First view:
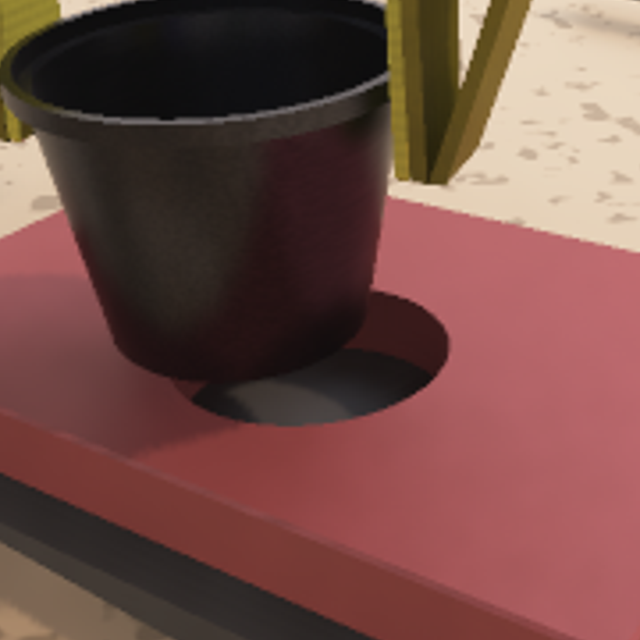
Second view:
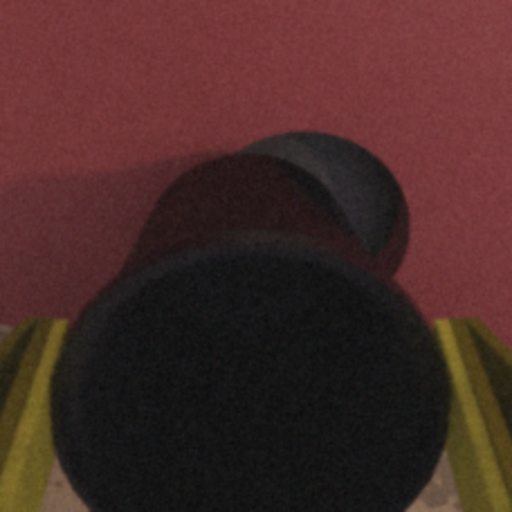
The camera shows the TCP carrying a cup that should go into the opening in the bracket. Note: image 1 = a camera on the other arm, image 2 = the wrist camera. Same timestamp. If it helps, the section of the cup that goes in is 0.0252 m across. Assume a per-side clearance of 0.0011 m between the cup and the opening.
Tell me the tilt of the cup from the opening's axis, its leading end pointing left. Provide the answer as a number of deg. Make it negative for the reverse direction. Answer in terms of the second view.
1

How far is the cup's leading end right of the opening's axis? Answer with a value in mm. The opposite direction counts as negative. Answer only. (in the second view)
-7.2

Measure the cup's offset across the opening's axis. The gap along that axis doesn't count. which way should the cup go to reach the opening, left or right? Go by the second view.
right

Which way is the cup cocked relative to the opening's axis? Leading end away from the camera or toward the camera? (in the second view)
Toward

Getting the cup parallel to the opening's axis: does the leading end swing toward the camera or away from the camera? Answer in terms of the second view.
Away
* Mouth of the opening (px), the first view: [309, 349]
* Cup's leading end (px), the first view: [240, 312]
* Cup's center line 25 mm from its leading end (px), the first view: [217, 73]
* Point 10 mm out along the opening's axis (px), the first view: [302, 256]
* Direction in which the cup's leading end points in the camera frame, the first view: [0.04, 0.91, 0.41]
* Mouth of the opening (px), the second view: [302, 230]
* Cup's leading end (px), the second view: [246, 244]
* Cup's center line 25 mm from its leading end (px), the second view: [250, 396]
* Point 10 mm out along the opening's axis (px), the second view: [307, 276]
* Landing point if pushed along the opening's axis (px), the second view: [246, 231]
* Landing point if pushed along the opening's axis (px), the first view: [243, 340]

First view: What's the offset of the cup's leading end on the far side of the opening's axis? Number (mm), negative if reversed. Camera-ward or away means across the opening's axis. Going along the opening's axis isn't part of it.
3.2

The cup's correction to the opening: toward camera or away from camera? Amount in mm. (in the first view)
Toward camera, 3.2 mm.
